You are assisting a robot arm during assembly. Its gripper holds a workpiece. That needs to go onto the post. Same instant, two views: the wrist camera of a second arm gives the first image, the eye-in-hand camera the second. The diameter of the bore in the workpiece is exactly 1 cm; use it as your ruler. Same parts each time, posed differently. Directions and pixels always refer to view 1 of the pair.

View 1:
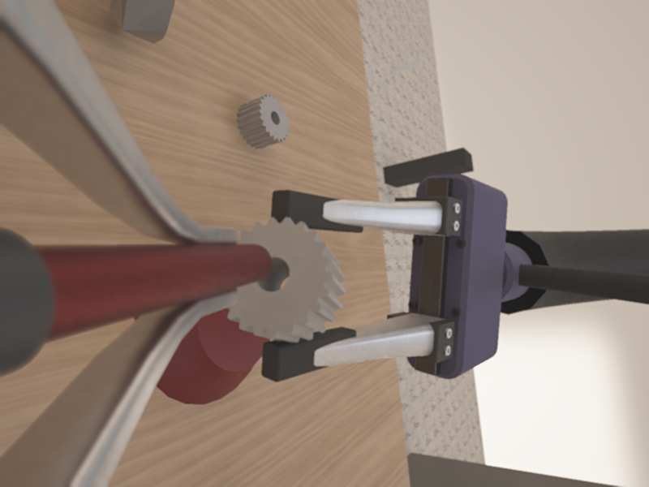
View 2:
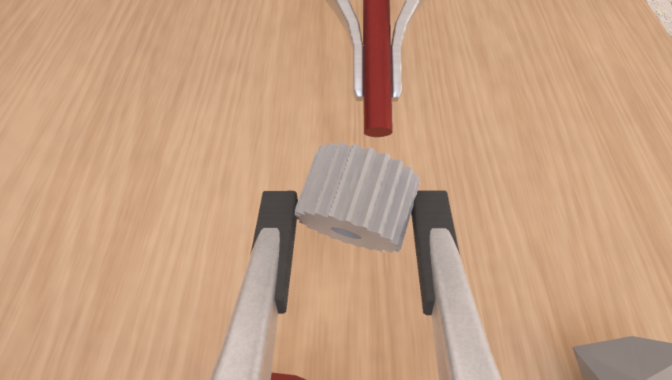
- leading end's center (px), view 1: (272, 274)
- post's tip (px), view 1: (253, 263)
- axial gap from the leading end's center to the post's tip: 12 mm

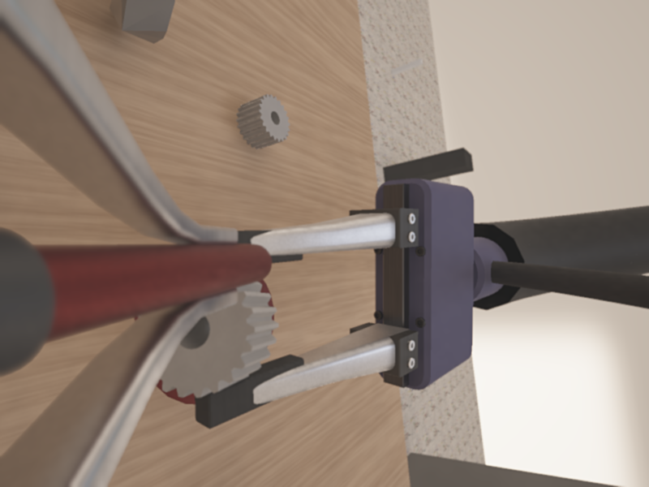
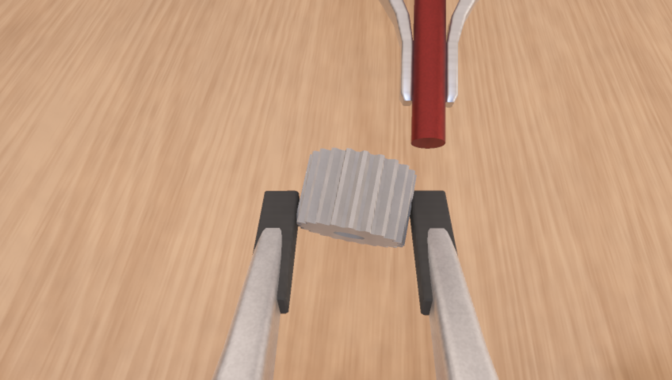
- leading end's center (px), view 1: (192, 329)
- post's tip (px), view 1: (253, 263)
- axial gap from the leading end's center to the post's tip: 3 mm

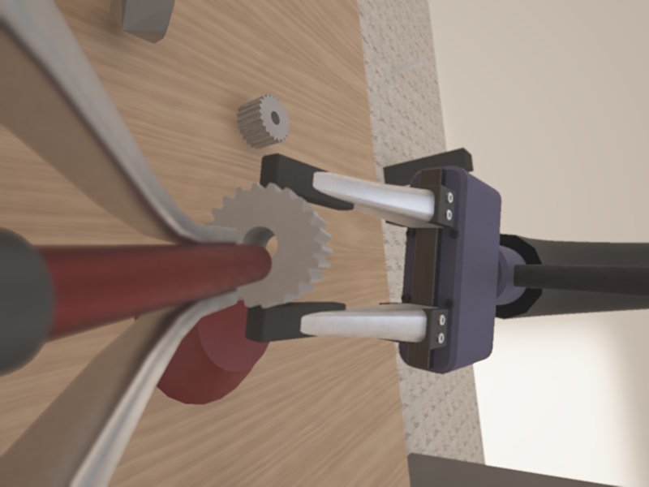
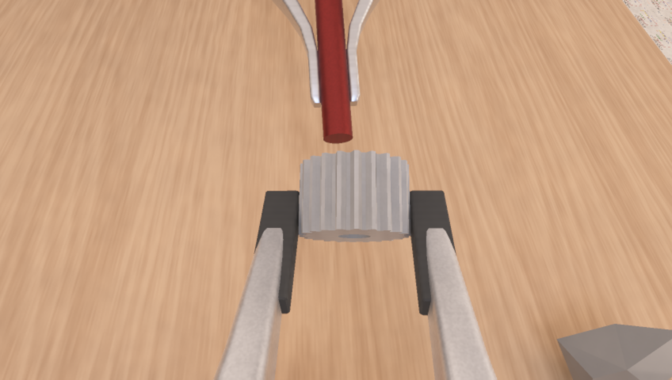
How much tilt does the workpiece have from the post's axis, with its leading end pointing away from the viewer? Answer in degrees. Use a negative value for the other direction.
-1
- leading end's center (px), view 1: (259, 244)
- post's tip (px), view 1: (253, 263)
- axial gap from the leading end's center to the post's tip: 9 mm
